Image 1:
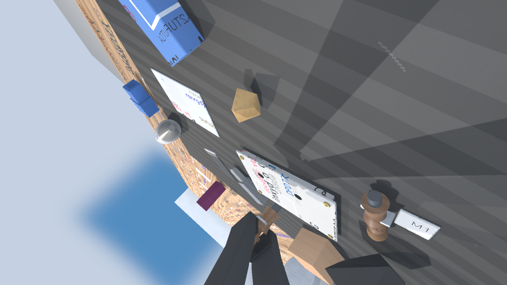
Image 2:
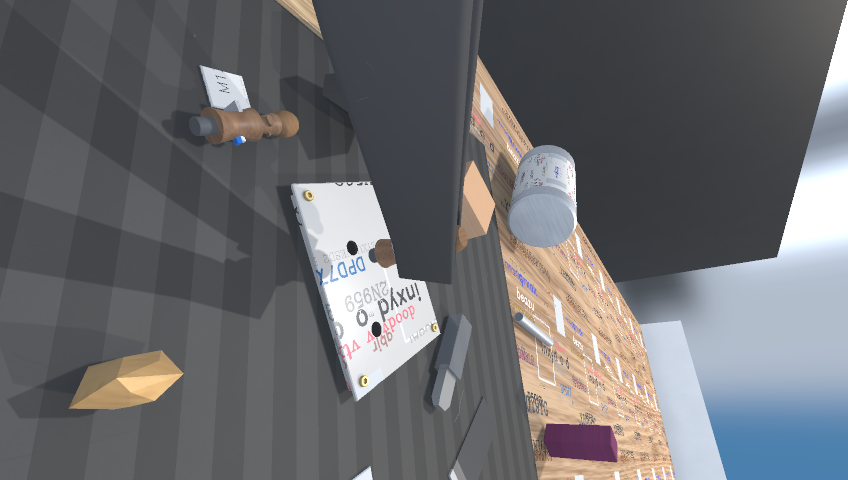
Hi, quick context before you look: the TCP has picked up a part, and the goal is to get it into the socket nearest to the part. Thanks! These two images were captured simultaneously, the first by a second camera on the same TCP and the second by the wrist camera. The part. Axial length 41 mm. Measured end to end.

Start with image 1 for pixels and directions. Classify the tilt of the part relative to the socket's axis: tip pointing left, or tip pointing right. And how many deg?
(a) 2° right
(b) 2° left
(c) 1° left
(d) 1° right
a
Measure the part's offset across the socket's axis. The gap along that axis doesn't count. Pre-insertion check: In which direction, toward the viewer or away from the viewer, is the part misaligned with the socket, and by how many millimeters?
Toward the viewer, 3.6 mm
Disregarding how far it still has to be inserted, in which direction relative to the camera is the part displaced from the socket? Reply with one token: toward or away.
toward
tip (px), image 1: (278, 205)
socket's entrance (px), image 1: (298, 197)
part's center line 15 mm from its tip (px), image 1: (265, 221)
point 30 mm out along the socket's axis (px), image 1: (274, 229)
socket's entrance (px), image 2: (352, 247)
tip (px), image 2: (372, 255)
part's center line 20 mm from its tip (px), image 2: (414, 247)
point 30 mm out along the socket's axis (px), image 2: (405, 231)
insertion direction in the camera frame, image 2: [-0.82, 0.24, 0.53]
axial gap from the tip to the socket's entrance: 15.4 mm
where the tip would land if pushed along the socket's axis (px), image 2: (346, 263)
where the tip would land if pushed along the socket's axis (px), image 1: (290, 189)
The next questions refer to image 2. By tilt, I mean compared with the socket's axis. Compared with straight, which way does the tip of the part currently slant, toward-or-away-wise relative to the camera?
Toward the camera
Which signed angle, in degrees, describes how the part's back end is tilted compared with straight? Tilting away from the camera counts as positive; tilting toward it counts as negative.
+2°
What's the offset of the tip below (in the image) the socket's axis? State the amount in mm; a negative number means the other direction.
5.7
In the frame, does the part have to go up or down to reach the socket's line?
It has to go up in the frame.
